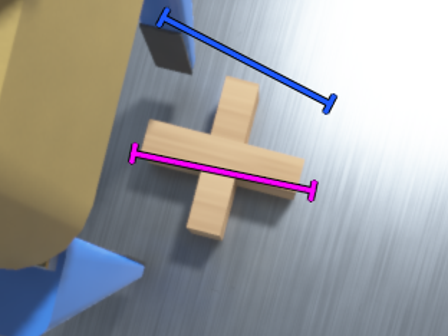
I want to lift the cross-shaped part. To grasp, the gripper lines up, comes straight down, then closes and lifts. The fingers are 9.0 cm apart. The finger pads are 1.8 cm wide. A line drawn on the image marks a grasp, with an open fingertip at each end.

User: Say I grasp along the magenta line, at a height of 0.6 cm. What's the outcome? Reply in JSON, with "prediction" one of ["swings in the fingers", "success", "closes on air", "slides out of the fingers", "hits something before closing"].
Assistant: {"prediction": "success"}
